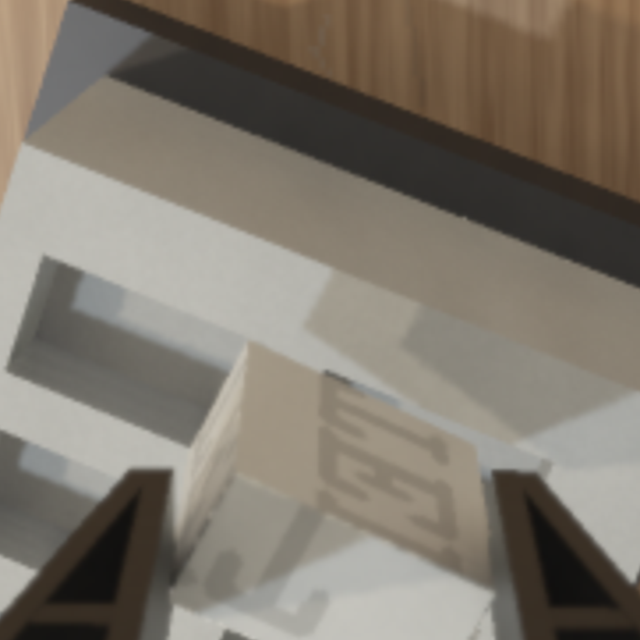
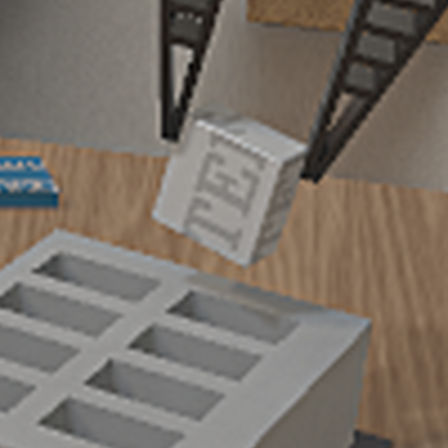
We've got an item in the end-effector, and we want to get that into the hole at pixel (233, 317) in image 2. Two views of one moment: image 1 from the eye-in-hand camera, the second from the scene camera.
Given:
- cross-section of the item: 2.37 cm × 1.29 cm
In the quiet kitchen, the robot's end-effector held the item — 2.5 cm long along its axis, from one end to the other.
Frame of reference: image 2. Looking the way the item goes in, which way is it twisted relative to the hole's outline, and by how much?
Clockwise, 7°
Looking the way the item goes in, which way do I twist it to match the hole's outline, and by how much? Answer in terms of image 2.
Counterclockwise, 7°
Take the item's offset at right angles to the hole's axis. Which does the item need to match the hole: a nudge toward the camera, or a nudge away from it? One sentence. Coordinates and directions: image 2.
It needs a nudge toward the camera.
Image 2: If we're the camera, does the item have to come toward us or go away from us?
toward us
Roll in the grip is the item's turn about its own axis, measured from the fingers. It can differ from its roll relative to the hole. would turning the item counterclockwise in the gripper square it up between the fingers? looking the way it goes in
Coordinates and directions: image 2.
yes
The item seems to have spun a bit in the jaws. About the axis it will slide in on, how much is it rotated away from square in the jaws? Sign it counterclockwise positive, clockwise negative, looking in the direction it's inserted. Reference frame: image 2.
-26°
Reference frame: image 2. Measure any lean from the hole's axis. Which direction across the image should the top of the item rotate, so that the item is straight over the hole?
Left
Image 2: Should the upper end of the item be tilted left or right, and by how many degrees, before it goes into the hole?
Left, 9 degrees
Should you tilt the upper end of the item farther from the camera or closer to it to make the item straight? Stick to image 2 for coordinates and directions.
farther
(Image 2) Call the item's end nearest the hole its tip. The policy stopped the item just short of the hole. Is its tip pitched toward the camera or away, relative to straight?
Its tip is pitched away from the camera.
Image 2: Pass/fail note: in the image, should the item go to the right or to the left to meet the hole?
To the right
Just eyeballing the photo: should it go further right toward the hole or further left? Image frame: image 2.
It should go further right.
